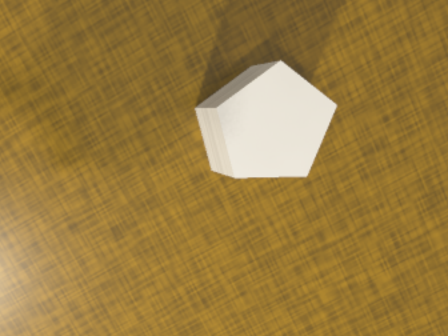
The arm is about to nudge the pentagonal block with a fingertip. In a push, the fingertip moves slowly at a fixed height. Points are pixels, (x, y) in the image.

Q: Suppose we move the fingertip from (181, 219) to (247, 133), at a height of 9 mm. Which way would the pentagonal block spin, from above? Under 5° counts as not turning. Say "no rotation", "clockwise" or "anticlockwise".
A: no rotation
